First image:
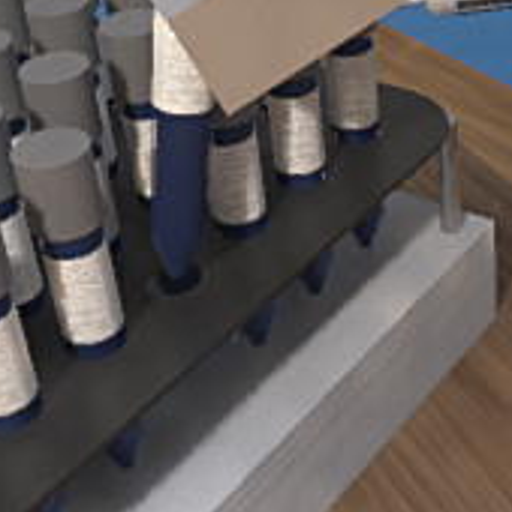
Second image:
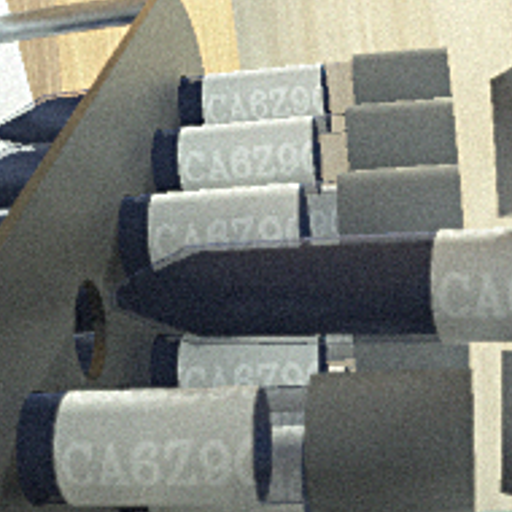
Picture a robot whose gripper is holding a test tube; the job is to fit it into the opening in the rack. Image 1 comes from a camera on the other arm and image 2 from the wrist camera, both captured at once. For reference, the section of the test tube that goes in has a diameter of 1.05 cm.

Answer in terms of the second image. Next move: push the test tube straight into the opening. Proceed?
Not yet. Tilt the test tube's tail end 11° further from the camera, pivoting on its tip. Move the test tube 3 mm toward the bottom of the picture. Then guide it straight in.
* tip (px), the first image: (176, 275)
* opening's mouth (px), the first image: (172, 277)
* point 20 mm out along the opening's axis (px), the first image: (156, 189)
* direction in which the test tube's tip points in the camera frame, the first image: [-0.12, 0.89, 0.44]
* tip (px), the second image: (114, 298)
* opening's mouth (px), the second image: (91, 330)
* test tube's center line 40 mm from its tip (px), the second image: (489, 285)
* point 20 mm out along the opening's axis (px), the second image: (274, 321)
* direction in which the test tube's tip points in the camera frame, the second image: [-0.83, 0.00, 0.56]
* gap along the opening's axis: 3 mm
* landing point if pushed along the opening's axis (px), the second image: (88, 299)
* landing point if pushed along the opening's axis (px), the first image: (179, 287)
